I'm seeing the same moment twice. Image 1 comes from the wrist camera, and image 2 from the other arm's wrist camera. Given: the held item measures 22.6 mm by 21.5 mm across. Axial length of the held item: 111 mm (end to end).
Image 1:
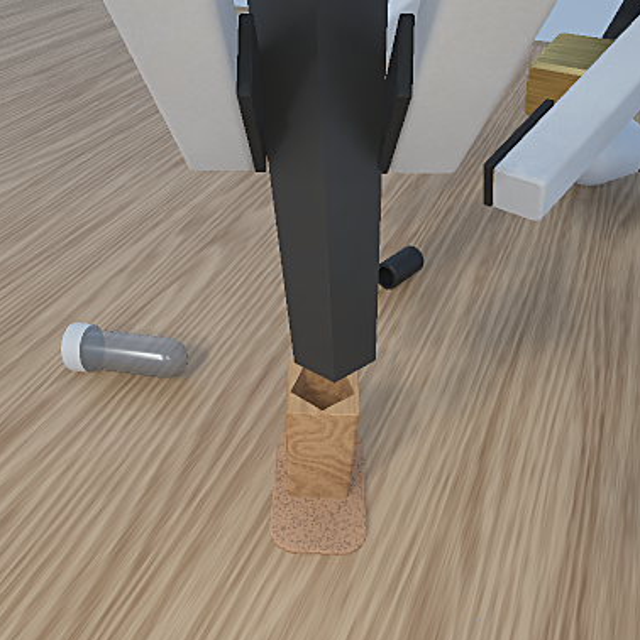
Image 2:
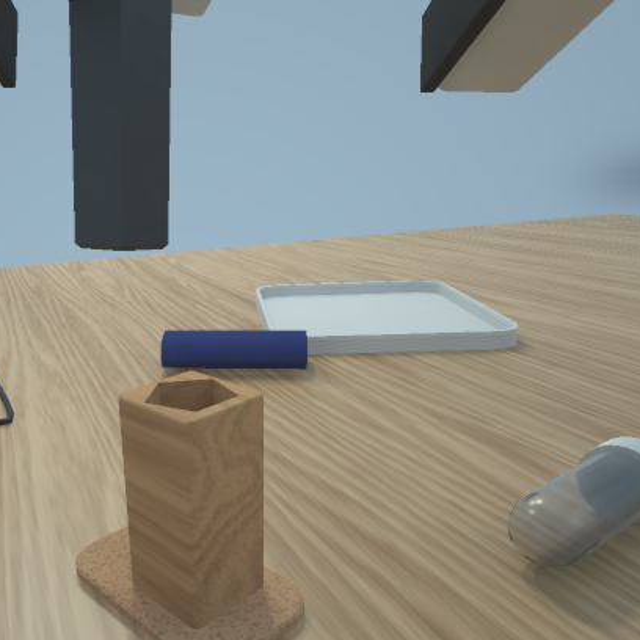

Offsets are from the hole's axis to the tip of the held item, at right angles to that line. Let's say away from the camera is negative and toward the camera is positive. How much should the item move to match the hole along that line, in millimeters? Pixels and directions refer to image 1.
-20 mm
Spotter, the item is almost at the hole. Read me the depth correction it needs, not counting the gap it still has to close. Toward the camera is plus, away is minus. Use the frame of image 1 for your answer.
-20 mm
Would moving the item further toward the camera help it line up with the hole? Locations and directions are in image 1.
No
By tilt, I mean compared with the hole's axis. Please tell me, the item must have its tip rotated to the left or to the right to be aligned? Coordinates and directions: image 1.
To the left.
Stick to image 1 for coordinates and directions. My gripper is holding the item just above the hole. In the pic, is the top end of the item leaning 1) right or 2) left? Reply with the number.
2
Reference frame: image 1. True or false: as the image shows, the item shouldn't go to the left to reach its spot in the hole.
False
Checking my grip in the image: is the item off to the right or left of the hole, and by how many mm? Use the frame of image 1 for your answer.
Right, 3 mm
